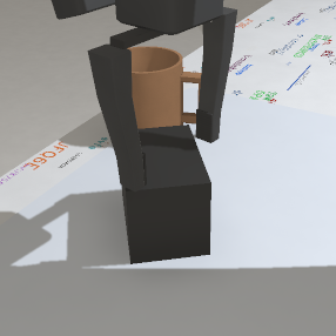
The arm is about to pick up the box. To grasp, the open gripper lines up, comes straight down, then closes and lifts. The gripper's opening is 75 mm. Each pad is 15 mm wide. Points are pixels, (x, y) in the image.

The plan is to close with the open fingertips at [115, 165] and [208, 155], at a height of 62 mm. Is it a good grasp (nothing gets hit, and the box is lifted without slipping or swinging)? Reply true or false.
true
